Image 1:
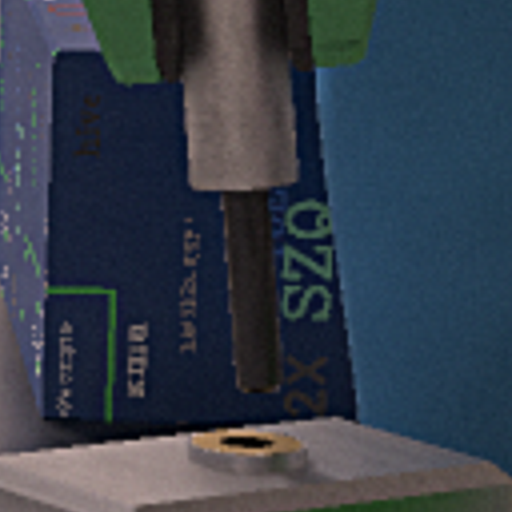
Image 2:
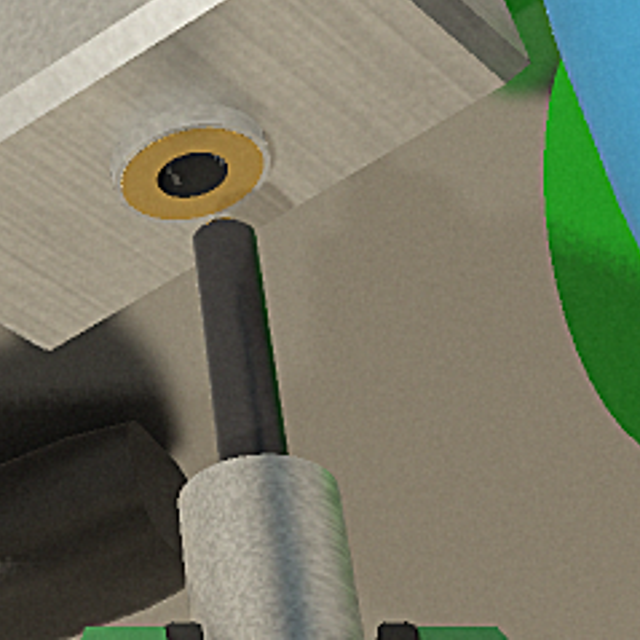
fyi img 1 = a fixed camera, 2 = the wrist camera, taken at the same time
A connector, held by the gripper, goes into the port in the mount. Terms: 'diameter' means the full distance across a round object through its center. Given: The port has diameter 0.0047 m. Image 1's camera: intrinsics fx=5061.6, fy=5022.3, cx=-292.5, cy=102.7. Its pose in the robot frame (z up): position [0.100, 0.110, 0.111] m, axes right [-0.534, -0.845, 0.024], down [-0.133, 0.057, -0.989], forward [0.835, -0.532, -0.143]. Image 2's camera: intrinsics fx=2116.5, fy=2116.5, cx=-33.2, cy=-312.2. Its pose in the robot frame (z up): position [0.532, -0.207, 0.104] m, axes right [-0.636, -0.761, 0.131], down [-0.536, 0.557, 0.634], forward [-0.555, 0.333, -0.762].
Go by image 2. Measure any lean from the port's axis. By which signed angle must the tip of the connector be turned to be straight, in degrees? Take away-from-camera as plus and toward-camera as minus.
-2°
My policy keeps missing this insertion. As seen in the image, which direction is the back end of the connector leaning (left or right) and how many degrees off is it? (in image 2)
Left, 6 degrees
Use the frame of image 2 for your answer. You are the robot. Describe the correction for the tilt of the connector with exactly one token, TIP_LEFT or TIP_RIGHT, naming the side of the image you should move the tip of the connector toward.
TIP_LEFT
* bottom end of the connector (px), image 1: [260, 390]
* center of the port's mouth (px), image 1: [247, 442]
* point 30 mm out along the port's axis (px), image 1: [261, 95]
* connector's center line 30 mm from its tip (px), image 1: [234, 42]
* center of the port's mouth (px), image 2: [192, 174]
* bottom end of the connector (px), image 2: [223, 231]
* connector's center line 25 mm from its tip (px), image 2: [275, 620]
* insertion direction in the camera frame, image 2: [-0.13, -0.63, 0.76]
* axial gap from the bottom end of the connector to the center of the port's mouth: 4.6 mm
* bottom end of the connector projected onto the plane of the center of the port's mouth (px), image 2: [207, 171]
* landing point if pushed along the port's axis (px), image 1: [258, 443]
